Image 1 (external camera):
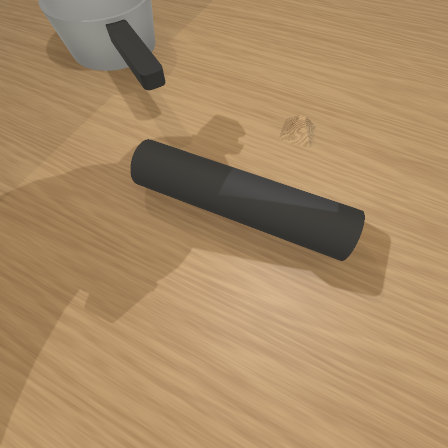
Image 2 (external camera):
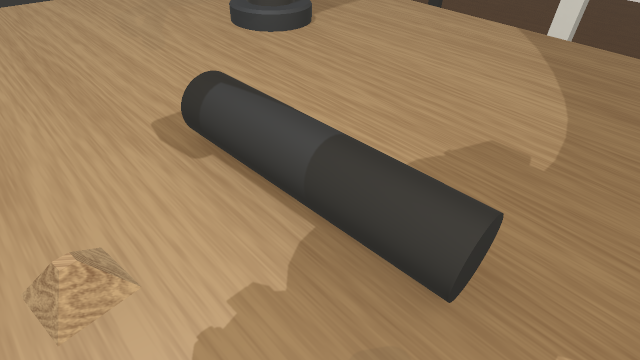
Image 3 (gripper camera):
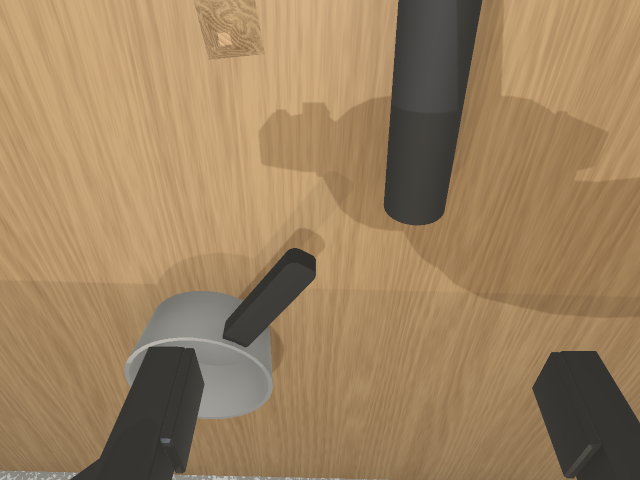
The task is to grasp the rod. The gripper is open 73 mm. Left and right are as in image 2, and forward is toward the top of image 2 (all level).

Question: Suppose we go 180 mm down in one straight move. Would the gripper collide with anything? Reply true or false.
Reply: true
